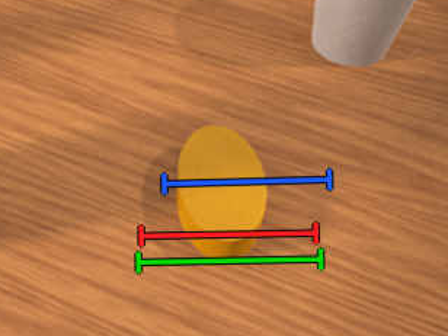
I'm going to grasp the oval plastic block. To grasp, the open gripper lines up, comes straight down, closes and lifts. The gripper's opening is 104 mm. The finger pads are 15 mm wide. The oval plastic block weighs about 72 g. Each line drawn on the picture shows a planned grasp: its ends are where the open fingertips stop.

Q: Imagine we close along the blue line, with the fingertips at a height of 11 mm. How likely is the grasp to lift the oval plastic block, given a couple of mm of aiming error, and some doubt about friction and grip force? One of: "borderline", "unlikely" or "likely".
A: likely
